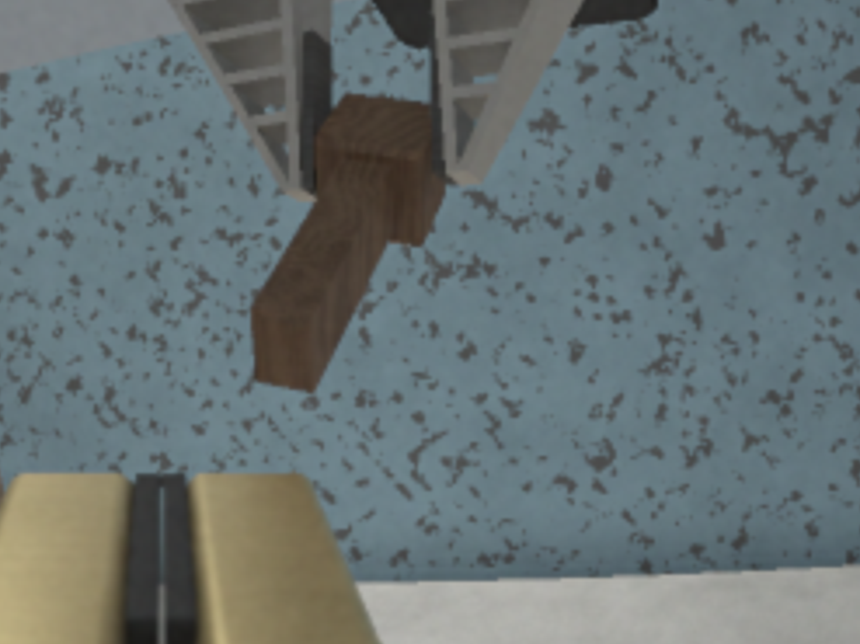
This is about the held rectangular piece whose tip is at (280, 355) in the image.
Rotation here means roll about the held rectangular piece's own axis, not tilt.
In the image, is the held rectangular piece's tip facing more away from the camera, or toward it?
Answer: Toward
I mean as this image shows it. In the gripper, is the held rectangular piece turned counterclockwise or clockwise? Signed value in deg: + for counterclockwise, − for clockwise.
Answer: -16
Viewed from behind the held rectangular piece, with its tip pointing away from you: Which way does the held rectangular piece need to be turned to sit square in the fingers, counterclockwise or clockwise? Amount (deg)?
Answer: Clockwise, 16°
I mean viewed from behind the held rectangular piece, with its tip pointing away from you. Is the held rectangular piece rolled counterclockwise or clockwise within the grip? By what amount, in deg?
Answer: Counterclockwise, 16°
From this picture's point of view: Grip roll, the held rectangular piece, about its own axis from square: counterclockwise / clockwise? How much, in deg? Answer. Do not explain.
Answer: Clockwise, 16°
